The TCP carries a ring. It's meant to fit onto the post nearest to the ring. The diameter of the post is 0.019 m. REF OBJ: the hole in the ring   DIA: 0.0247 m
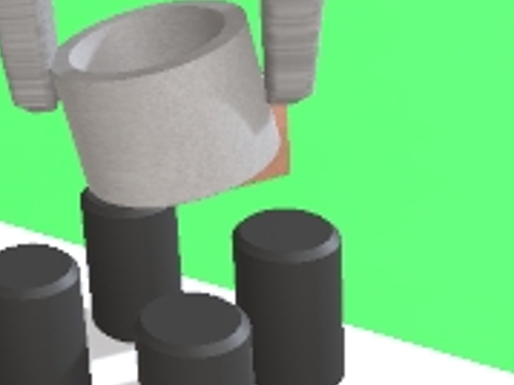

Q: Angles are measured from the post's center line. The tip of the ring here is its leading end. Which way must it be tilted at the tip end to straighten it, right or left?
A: left

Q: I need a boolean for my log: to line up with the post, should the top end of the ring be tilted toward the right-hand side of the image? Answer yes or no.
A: yes

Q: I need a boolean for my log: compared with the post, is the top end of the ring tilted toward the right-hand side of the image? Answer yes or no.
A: no

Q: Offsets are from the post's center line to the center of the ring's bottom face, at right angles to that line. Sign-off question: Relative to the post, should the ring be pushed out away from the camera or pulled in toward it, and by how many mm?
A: In toward the camera, 2.1 mm

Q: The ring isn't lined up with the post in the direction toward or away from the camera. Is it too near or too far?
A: Too far

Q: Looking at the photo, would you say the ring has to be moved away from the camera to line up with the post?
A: No
